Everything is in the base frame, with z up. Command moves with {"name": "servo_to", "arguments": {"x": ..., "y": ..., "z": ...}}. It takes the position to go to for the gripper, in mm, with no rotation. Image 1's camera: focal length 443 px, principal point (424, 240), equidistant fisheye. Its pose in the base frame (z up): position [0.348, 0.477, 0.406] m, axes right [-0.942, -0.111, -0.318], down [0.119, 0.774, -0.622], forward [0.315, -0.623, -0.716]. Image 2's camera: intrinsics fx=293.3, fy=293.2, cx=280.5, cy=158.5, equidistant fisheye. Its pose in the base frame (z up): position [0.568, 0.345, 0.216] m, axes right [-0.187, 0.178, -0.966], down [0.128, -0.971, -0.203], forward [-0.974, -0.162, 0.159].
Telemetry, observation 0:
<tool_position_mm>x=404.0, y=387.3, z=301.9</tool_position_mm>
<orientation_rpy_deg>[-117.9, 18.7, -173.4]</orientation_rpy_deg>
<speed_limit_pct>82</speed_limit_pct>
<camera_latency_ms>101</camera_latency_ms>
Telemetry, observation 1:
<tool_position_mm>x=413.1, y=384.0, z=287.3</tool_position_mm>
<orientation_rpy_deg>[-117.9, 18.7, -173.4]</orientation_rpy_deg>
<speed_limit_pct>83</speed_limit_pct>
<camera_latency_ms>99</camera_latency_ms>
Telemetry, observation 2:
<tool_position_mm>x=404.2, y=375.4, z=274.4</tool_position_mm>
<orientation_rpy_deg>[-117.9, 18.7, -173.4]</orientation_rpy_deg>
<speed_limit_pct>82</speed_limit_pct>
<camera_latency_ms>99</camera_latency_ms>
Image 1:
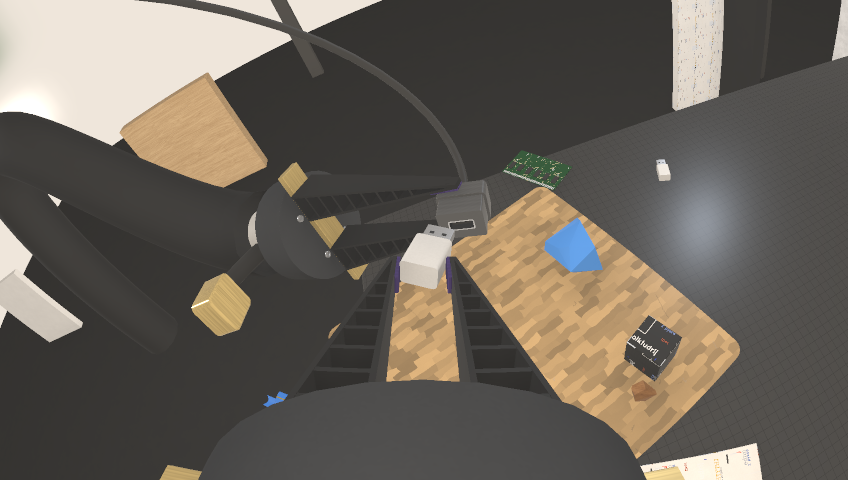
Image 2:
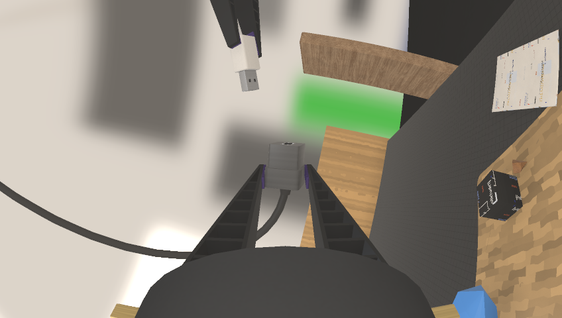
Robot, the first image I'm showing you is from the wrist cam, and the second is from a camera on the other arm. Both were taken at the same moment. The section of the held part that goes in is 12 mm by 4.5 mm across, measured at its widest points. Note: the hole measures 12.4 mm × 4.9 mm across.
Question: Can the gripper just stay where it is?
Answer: {"name": "servo_to", "arguments": {"x": 404.2, "y": 375.4, "z": 274.4}}

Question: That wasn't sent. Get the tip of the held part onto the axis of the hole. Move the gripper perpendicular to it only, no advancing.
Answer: {"name": "servo_to", "arguments": {"x": 403.5, "y": 378.5, "z": 250.7}}

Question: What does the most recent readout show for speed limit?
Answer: 82%

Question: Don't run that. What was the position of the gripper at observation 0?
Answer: x=404.0, y=387.3, z=301.9
